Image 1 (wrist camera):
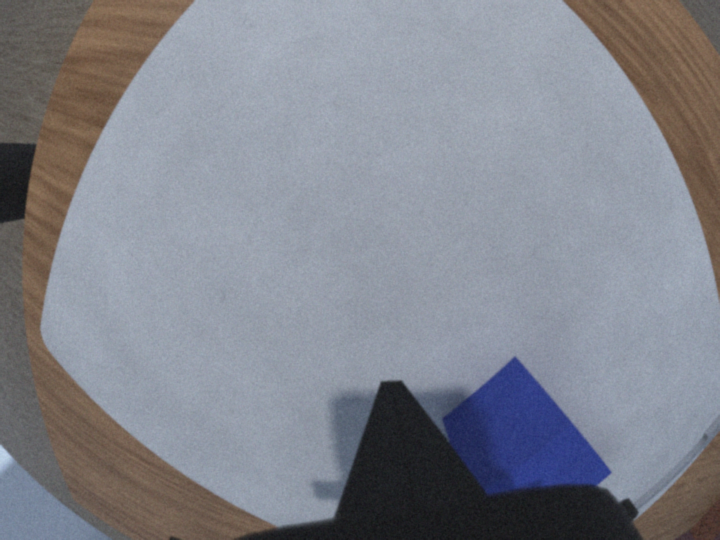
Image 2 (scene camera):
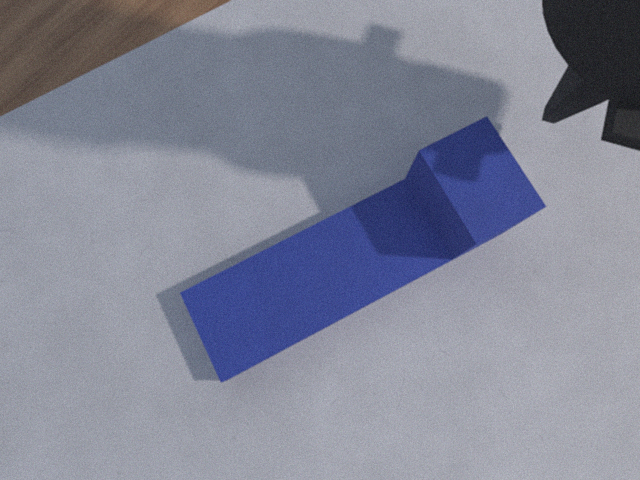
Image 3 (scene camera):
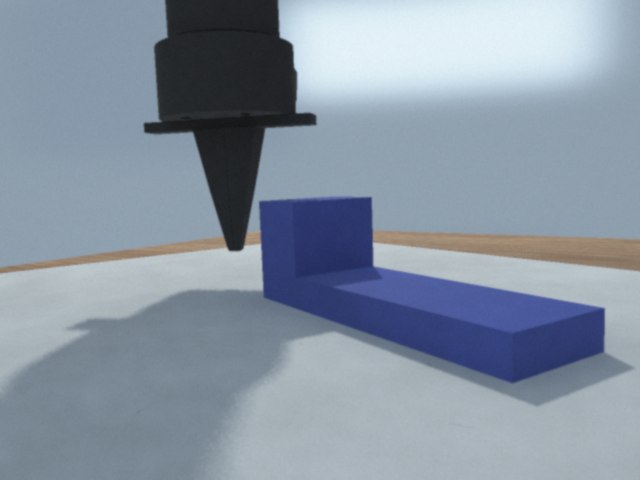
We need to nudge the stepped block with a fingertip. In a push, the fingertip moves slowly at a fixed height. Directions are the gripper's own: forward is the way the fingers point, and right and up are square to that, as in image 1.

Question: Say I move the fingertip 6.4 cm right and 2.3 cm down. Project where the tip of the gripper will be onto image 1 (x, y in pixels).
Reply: (531, 413)

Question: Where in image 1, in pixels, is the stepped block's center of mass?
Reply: (542, 454)

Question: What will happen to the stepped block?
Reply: It slides, and turns clockwise by about 10° (seen from above).

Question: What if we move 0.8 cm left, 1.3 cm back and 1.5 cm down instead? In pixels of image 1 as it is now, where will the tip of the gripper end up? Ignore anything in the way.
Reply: (371, 438)

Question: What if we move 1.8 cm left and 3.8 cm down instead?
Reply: (347, 456)
